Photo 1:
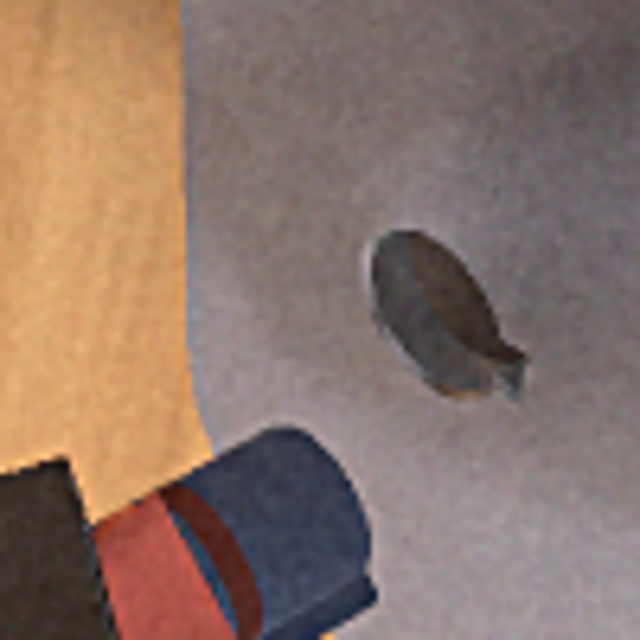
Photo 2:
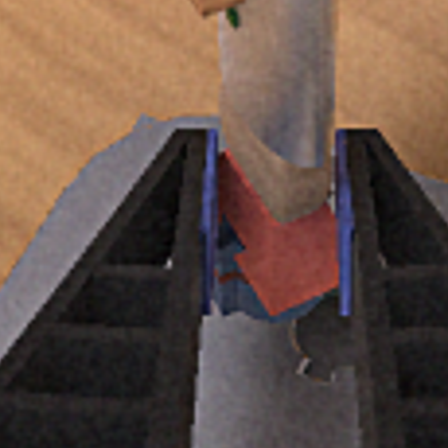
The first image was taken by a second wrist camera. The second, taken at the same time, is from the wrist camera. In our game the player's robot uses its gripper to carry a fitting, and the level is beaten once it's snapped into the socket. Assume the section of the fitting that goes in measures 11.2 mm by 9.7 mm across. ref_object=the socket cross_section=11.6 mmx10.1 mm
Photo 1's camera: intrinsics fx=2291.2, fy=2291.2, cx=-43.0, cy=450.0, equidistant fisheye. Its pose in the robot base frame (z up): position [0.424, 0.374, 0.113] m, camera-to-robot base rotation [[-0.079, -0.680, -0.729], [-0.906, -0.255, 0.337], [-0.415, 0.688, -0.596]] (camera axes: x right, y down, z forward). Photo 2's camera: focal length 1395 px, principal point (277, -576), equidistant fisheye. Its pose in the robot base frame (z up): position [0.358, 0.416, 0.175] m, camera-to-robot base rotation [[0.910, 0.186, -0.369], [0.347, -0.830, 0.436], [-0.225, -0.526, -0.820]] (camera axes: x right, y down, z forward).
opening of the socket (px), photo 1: (430, 314)
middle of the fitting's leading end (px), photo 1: (318, 500)
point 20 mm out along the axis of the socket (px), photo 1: (160, 496)
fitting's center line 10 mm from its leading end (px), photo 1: (170, 585)
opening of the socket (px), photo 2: (341, 324)
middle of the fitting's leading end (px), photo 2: (275, 283)
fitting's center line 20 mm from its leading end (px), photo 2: (274, 182)
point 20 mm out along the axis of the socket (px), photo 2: (339, 251)
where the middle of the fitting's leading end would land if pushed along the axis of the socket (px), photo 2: (279, 319)
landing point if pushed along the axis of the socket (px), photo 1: (446, 409)
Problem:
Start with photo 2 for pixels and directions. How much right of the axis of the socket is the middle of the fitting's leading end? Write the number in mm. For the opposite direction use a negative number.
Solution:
-6.3
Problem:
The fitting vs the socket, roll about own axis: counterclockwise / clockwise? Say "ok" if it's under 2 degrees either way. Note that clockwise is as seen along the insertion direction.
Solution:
clockwise
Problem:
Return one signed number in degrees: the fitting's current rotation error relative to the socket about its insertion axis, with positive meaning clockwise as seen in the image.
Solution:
37
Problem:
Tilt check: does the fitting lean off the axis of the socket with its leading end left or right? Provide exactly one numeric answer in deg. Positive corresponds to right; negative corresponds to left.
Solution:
-3
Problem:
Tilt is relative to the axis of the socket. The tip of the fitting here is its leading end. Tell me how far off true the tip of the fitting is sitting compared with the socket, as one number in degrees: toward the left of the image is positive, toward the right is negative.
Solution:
3°
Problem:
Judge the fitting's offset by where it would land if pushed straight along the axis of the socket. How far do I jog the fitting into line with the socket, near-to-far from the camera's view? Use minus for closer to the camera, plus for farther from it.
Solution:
-1.1 mm
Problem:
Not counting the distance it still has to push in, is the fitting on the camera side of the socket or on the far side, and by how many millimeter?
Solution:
On the far side, 1.1 mm.
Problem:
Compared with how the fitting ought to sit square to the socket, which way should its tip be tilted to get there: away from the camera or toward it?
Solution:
Away from the camera
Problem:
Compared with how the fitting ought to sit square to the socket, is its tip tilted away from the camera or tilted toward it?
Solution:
Toward it
